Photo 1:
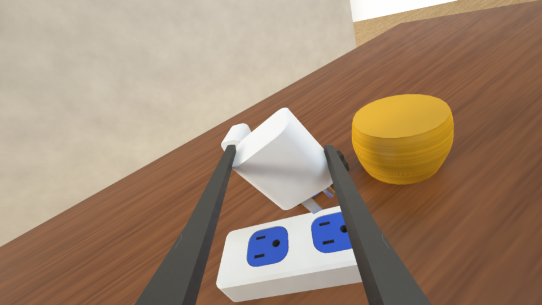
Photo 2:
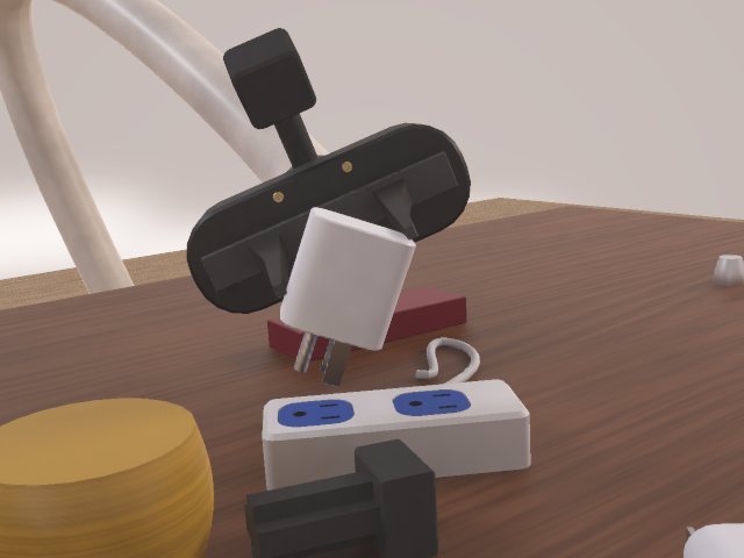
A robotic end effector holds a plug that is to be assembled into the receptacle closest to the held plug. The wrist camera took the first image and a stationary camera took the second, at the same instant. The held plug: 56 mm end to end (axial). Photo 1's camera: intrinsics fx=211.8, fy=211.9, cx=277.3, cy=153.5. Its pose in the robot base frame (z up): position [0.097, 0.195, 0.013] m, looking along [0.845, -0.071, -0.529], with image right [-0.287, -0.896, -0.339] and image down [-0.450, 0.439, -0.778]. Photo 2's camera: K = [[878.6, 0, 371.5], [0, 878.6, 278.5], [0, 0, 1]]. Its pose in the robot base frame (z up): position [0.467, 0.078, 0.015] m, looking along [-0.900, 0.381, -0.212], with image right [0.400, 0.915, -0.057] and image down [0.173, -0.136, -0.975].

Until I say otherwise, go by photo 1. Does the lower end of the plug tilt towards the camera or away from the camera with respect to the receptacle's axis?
Towards
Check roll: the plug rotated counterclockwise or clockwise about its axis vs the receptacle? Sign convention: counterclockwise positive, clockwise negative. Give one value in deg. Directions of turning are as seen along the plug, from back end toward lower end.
0
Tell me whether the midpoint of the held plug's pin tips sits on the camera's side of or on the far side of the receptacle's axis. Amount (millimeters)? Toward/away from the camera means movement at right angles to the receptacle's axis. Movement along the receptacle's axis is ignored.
Far side, 10 mm
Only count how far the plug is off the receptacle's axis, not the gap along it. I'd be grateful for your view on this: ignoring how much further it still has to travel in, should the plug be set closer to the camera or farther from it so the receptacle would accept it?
closer
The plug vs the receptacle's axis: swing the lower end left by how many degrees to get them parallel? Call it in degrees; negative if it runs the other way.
21
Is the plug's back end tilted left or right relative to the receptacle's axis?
Left
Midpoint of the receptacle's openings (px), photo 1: x=334, y=230
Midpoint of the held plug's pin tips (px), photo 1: x=323, y=199
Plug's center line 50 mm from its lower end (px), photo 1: x=266, y=144
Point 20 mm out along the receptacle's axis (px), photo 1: x=327, y=209
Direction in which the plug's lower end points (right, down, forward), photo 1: [0.66, 0.63, 0.42]
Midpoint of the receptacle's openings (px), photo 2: x=315, y=412
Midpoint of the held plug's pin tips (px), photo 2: x=315, y=375
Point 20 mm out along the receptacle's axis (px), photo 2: x=311, y=361
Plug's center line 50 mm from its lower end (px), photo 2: x=358, y=242
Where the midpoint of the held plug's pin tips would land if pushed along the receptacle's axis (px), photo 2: x=318, y=422
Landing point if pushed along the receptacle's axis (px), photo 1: x=330, y=217
